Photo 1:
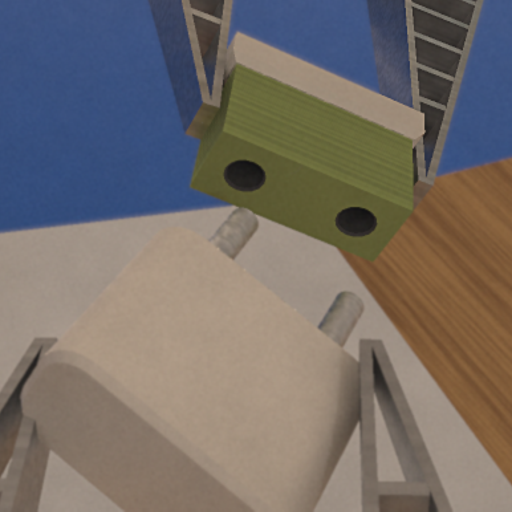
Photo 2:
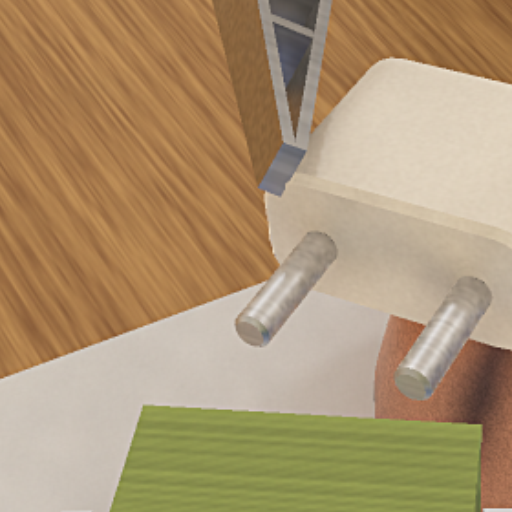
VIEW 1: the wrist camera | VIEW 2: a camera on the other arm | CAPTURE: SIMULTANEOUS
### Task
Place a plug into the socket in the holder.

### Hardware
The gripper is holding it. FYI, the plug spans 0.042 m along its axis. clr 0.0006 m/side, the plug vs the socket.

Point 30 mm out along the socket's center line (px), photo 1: [283, 360]
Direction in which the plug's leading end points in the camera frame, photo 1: [0.40, -0.40, 0.82]
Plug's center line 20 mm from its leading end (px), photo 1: [235, 350]
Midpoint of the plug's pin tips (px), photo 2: [328, 360]
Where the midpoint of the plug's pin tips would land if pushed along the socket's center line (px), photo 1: [305, 199]

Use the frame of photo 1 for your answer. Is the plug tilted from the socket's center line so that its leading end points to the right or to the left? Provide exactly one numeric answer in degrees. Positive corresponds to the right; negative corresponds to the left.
20
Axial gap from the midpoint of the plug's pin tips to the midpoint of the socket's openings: 12.5 mm
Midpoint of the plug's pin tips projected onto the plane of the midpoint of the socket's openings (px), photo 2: [309, 457]

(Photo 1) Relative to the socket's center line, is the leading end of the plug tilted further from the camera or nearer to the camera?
Further

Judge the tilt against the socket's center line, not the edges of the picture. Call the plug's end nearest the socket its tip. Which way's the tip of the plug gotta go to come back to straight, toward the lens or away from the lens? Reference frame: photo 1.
Toward
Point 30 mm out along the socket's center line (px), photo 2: [355, 244]
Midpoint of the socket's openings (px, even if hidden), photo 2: [315, 459]

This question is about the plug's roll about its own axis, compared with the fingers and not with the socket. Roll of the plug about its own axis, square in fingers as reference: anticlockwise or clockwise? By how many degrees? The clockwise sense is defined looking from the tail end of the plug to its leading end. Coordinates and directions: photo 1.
31 degrees clockwise
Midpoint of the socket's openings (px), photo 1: [301, 199]

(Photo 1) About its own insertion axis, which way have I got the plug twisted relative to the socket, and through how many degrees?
Clockwise, through 2 degrees.

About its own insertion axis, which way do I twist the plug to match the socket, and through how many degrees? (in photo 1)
Counterclockwise, through 2 degrees.
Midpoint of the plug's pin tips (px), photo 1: [298, 259]
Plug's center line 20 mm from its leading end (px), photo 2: [415, 241]
